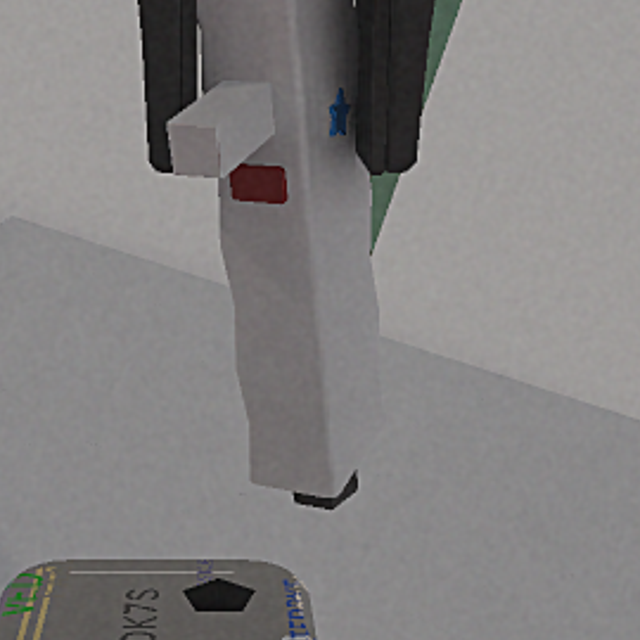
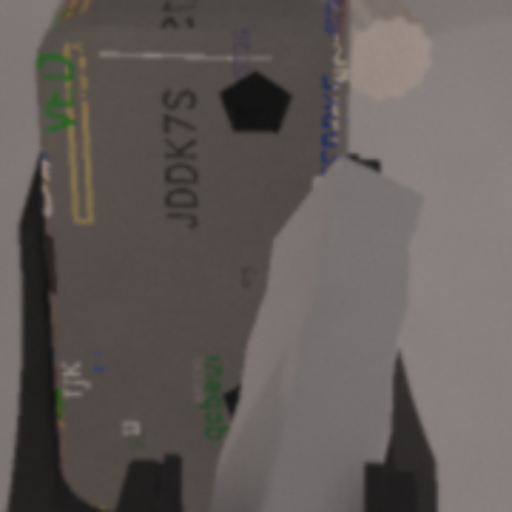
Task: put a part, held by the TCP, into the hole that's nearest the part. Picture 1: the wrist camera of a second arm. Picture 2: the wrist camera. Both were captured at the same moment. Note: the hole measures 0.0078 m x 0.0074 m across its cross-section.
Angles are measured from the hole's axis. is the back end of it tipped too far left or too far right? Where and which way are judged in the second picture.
left
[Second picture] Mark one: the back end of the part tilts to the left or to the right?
left
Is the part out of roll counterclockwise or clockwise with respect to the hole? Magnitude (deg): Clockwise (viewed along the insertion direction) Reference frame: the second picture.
27° clockwise
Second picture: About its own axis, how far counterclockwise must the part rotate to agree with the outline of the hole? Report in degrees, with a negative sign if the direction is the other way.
27
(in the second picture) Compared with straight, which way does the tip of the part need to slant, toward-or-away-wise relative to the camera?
Away from the camera
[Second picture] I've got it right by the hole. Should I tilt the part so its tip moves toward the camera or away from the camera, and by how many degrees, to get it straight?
Tip away from the camera, 13°
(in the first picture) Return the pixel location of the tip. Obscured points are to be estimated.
(323, 491)
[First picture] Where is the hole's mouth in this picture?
(218, 596)
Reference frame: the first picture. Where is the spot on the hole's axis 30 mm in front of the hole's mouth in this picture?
(219, 320)
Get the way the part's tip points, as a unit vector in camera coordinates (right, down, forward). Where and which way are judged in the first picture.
[0.12, 0.88, 0.46]
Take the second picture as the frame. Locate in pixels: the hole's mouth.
(255, 104)
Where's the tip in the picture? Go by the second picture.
(355, 183)
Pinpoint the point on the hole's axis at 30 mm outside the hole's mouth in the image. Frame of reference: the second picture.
(229, 274)
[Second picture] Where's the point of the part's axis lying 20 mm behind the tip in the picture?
(322, 346)
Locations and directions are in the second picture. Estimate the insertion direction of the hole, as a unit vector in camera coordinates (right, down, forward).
[0.05, -0.39, 0.92]
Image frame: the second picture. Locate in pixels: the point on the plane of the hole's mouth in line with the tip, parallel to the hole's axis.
(356, 119)
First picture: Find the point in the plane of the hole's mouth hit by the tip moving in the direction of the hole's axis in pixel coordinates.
(321, 602)
